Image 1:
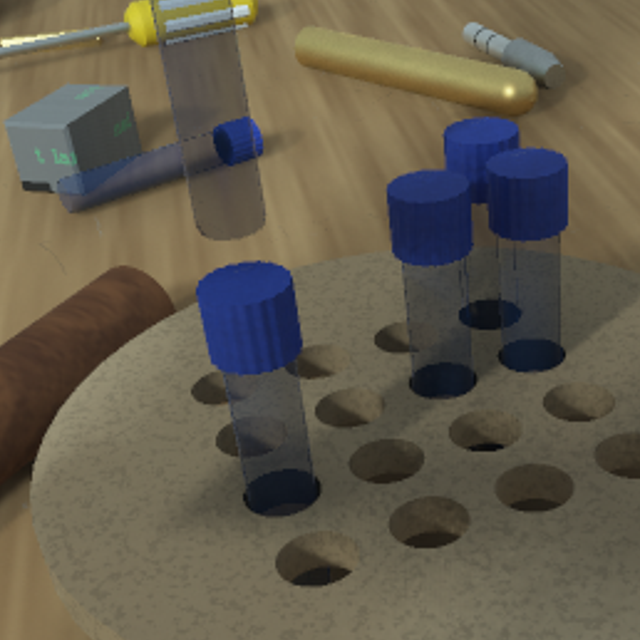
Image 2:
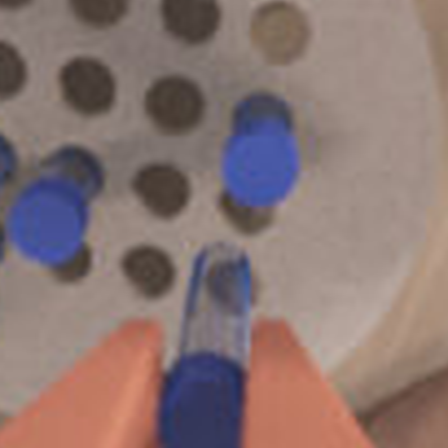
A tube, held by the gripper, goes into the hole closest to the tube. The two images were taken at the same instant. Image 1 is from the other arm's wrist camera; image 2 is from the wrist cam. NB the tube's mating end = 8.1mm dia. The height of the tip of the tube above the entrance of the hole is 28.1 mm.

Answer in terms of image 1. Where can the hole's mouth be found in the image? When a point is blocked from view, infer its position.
(251, 435)

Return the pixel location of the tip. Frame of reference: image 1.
(232, 226)

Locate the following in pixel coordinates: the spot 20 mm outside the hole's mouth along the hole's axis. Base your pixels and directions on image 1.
(224, 297)

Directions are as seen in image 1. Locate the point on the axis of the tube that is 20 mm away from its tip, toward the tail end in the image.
(200, 52)

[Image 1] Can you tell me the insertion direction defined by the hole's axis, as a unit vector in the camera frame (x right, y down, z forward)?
[0.07, 0.82, 0.57]

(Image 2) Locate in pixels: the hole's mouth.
(246, 207)

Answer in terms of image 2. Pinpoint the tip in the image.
(222, 268)

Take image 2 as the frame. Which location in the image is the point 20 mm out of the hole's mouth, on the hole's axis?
(243, 247)

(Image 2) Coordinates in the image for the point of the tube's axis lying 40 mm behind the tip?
(207, 387)

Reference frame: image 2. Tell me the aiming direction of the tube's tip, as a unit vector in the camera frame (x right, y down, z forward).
[0.00, -0.41, 0.91]

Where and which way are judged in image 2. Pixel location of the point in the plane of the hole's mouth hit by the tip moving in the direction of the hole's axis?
(229, 210)

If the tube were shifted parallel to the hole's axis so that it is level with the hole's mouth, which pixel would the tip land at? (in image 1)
(269, 426)

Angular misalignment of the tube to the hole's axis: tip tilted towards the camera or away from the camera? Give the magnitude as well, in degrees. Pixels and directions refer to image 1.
0.0°

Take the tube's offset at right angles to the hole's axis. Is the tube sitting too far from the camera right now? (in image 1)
Yes

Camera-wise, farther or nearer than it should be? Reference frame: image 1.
Farther

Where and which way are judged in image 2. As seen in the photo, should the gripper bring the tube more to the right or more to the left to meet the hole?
It should bring it more to the right.

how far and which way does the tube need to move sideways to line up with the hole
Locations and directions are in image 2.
3 mm right
